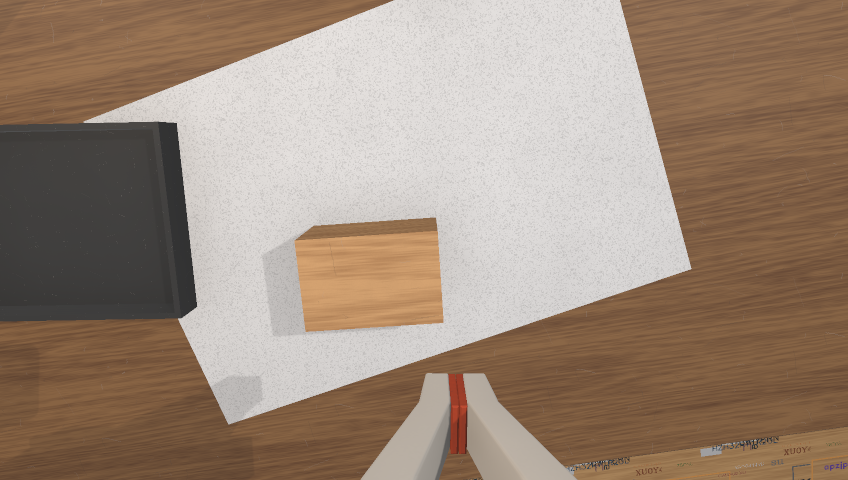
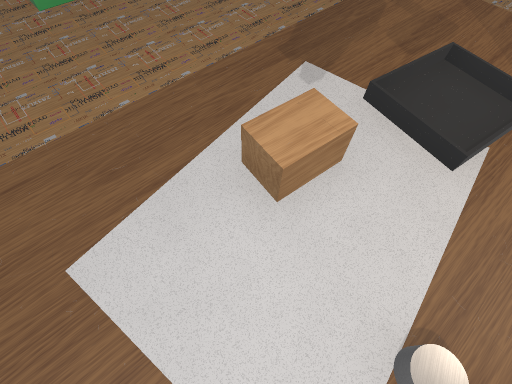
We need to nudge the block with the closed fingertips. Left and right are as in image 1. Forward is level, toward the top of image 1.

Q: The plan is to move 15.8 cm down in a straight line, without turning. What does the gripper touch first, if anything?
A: The block
